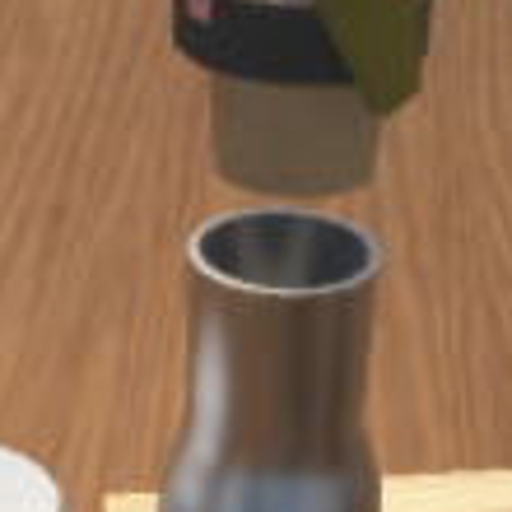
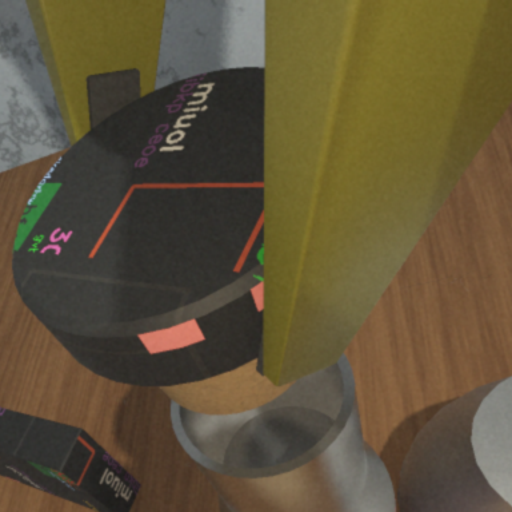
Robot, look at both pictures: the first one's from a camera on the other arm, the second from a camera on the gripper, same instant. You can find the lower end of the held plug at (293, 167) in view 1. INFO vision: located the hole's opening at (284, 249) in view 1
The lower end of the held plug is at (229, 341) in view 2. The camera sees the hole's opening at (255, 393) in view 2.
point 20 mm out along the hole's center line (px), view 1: (290, 138)
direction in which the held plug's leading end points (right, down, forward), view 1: [-0.04, 0.84, 0.53]
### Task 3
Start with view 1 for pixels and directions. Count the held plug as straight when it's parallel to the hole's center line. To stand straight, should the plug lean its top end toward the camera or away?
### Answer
toward
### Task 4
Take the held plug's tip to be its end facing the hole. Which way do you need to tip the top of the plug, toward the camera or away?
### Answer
toward
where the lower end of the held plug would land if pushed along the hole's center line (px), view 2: (251, 390)
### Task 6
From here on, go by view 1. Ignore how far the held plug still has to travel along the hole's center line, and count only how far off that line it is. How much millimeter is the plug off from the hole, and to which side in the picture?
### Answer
1 mm to the right
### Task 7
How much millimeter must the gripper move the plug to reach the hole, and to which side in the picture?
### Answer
1 mm to the left
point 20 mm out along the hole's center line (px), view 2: (226, 325)
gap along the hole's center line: 15 mm
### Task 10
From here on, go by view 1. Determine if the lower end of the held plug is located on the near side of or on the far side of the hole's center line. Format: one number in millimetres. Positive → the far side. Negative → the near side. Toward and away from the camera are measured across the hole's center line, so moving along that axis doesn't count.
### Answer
-1
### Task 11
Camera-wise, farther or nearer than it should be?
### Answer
Nearer
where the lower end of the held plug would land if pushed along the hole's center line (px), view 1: (288, 251)
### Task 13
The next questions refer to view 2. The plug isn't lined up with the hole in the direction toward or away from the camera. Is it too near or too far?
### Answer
Too far
